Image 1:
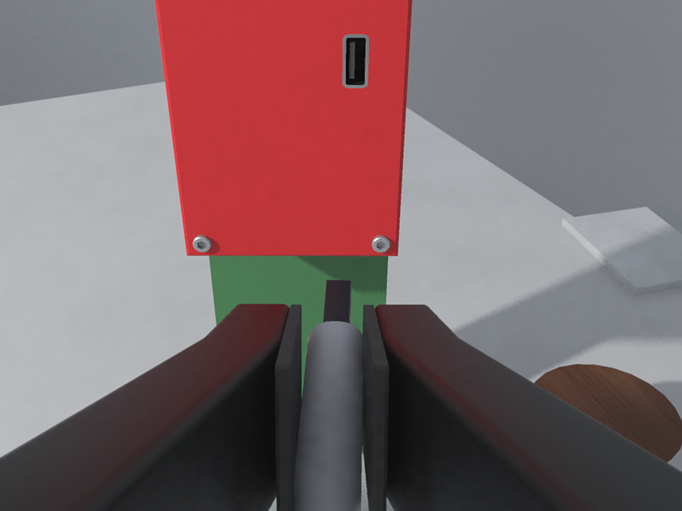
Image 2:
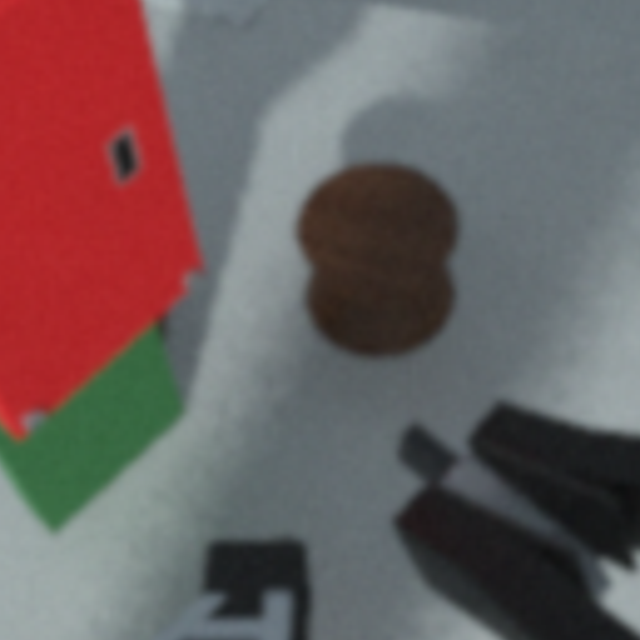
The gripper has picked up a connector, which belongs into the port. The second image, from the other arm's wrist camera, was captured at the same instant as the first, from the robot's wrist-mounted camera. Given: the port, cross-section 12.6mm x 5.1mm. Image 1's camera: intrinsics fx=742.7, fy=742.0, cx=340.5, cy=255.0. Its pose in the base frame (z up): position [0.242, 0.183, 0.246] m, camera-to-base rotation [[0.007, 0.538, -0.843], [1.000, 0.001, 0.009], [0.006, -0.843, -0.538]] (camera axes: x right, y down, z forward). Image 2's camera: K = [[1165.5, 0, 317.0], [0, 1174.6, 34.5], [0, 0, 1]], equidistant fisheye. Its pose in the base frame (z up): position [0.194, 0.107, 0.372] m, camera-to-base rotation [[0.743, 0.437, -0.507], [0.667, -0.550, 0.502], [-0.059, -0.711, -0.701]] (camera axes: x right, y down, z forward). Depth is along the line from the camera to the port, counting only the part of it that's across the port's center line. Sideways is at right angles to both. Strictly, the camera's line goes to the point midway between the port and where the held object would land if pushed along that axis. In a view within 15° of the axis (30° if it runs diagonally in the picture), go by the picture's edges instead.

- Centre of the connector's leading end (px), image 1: x=338, y=304
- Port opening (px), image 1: x=355, y=61
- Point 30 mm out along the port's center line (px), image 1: x=358, y=103
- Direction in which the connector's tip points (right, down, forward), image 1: [0.04, -0.61, 0.80]
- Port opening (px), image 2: x=124, y=156
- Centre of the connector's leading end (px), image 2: x=405, y=439
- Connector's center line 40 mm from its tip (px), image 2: x=565, y=571
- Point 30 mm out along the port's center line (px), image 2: x=223, y=231
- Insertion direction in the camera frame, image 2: [-0.74, -0.44, 0.51]
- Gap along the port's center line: 81 mm
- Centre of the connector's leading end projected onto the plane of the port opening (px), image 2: x=124, y=224
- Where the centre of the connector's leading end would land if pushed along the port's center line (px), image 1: x=337, y=130
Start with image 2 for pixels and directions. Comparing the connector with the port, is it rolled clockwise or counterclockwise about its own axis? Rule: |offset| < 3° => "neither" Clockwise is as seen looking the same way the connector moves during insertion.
neither
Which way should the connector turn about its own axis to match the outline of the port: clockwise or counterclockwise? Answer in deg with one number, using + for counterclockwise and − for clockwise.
0
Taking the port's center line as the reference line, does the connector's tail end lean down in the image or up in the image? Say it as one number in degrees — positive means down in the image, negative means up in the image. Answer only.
4
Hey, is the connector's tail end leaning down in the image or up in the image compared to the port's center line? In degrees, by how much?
Down, 4°
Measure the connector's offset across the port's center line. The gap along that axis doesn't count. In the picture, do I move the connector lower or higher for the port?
Move it higher in the picture.
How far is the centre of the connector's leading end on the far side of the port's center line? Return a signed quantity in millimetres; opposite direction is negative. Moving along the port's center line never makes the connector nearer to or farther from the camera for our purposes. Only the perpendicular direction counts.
16
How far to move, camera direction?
16 mm toward the camera.
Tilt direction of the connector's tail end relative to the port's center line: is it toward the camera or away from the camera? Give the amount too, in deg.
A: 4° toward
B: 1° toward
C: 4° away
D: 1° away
C
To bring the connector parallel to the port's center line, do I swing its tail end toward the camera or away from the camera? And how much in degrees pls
Toward, 4°
